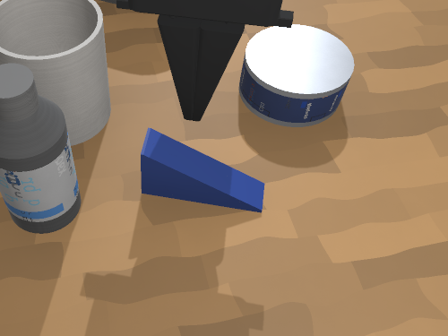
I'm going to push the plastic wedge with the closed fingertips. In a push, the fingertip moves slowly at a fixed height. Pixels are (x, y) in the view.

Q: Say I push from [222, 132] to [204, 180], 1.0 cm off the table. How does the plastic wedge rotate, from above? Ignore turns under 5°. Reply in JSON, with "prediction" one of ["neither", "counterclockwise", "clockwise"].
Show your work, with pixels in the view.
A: In the view, it goes mostly down.
The center of mass is at [187, 174]. Projected to the push's height, it's at [186, 178].
The push's line passes right of the center of mass.
Pushing down, right of the center of mass, turns it clockwise.
Answer: {"prediction": "clockwise"}
